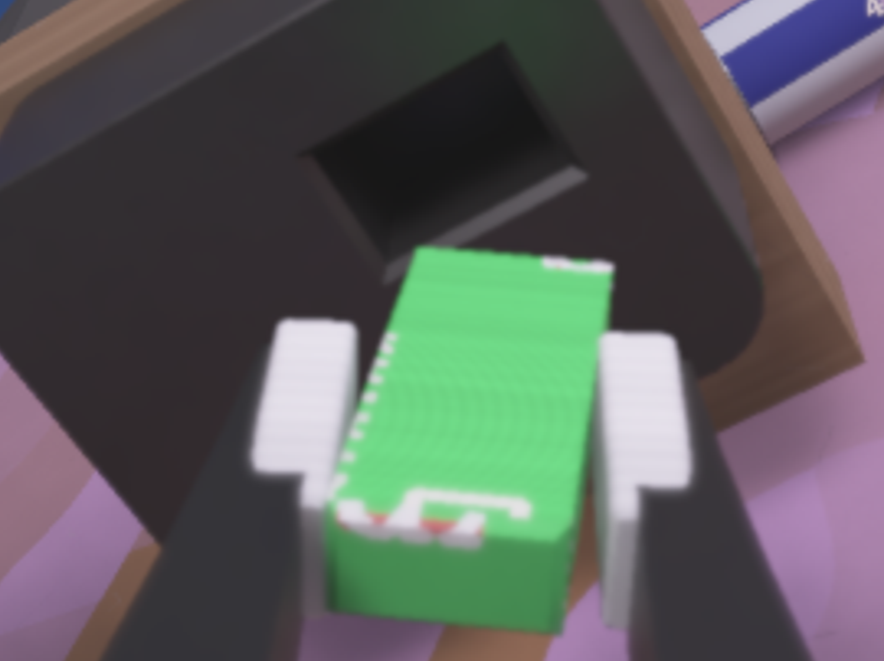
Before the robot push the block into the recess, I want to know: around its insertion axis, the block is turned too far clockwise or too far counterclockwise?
Too far clockwise

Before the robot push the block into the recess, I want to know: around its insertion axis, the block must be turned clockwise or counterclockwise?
Counterclockwise

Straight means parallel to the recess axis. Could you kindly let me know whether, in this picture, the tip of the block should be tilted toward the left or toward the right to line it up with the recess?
The tip should be tilted toward the left.

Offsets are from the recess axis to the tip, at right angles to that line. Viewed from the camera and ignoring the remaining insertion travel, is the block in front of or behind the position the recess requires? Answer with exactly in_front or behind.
behind

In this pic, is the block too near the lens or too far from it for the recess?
Too far

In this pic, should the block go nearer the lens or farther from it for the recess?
Nearer

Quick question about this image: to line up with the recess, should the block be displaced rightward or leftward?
It should be displaced leftward.

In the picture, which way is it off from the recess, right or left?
right

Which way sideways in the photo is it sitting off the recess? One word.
right

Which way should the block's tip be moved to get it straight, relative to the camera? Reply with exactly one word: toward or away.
toward
